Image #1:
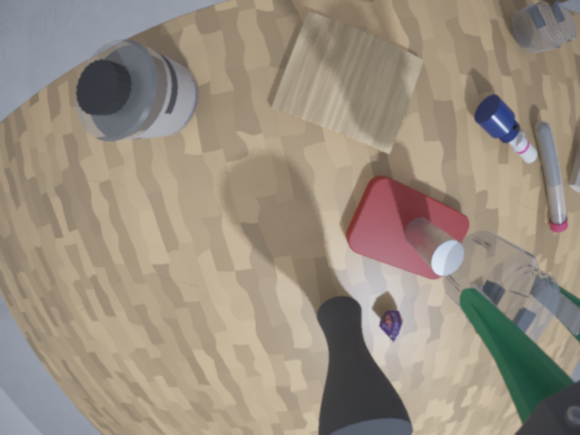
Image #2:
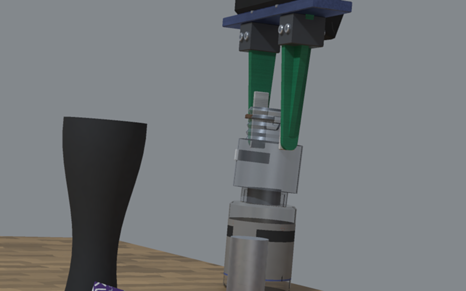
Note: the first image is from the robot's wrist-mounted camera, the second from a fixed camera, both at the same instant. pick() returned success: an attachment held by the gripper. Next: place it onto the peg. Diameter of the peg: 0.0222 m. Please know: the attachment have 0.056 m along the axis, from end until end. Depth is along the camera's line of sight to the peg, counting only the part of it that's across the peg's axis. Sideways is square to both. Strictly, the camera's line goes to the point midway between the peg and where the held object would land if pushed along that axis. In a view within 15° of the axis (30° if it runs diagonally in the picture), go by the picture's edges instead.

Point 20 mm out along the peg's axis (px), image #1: [465, 274]
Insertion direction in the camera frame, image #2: [-0.08, 1.00, -0.01]
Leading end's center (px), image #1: [466, 261]
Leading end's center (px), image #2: [263, 204]
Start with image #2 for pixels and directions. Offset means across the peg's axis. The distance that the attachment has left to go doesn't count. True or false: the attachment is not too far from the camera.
False
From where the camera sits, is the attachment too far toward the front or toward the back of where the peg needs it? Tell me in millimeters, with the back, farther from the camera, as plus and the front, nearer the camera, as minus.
+4.5 mm
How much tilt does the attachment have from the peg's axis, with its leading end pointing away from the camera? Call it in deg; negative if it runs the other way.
-1.0
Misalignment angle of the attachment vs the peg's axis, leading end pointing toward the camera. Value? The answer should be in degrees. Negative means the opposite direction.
1.0
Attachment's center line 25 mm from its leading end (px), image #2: [268, 162]
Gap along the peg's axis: 19.9 mm
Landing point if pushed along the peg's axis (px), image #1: [448, 246]
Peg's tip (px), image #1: [448, 258]
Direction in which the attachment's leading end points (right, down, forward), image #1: [0.01, -0.25, 0.97]
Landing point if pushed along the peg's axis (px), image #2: [260, 238]
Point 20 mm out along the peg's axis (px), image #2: [252, 203]
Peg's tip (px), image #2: [249, 237]
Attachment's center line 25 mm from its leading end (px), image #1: [494, 282]
